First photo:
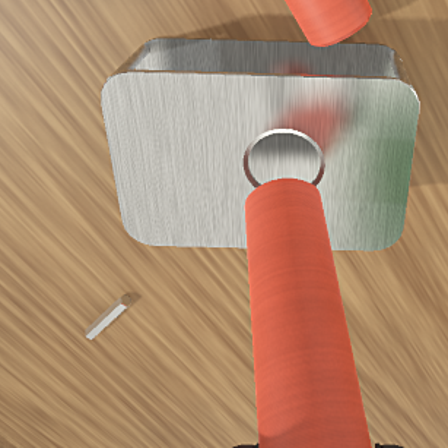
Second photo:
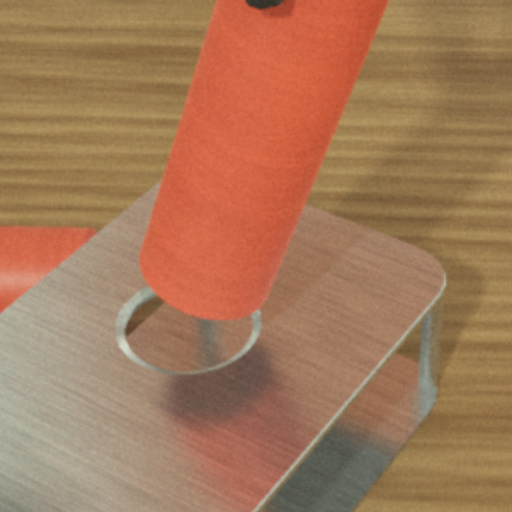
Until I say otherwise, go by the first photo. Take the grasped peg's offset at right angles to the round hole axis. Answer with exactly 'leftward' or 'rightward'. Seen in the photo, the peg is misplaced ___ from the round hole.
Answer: rightward
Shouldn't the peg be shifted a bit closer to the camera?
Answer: Yes
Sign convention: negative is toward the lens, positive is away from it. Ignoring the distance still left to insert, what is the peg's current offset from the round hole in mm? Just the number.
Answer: 5.2
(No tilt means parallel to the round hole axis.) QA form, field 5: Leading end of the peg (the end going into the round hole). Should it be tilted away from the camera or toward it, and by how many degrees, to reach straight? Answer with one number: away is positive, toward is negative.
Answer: 16°
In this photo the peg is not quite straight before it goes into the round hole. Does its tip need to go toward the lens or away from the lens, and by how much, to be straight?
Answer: Away from the lens, 16°
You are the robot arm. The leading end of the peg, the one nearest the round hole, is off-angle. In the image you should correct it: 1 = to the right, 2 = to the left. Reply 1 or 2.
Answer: 1
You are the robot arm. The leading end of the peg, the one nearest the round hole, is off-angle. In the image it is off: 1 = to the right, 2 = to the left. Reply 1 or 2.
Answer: 2
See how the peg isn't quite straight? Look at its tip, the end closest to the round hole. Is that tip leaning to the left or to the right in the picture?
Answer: Left
